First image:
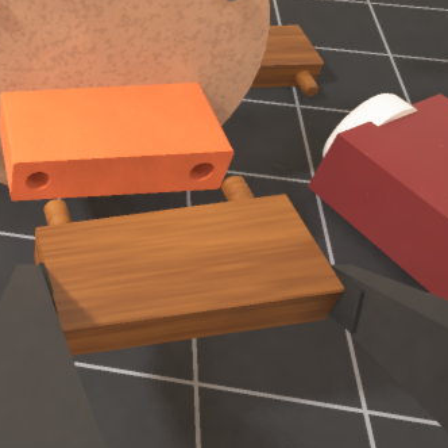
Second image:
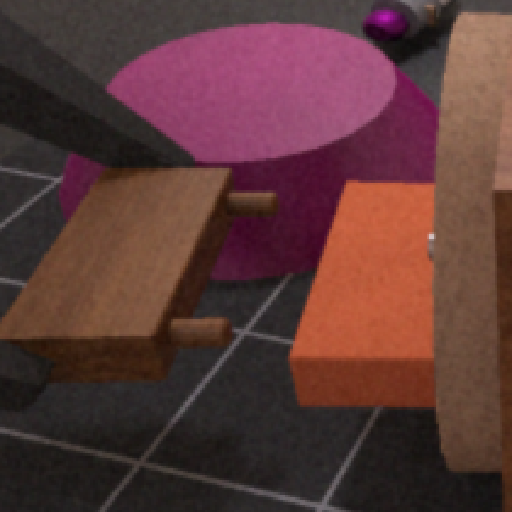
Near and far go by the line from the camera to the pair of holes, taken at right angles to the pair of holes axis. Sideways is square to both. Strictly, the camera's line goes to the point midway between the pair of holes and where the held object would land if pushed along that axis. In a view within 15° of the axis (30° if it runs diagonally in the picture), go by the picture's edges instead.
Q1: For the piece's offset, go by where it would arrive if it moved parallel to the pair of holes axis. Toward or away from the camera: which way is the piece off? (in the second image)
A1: Toward the camera
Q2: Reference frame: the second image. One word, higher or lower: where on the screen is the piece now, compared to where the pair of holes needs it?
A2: higher
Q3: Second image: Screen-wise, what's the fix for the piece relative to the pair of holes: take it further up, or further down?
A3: Take it further down on the screen.
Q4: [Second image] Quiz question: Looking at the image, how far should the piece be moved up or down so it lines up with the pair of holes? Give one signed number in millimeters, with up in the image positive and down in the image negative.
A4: -4.1 mm
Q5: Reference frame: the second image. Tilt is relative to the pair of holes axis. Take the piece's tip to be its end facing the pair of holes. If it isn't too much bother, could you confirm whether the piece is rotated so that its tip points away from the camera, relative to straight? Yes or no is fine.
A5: Yes
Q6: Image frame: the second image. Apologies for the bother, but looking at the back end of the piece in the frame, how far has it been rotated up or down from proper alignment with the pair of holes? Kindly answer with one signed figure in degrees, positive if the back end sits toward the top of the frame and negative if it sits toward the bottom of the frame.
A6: -1.8°
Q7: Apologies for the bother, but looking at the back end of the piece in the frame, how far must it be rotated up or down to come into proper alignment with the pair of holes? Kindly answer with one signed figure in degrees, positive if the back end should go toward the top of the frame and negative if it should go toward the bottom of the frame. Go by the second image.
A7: +1.8°
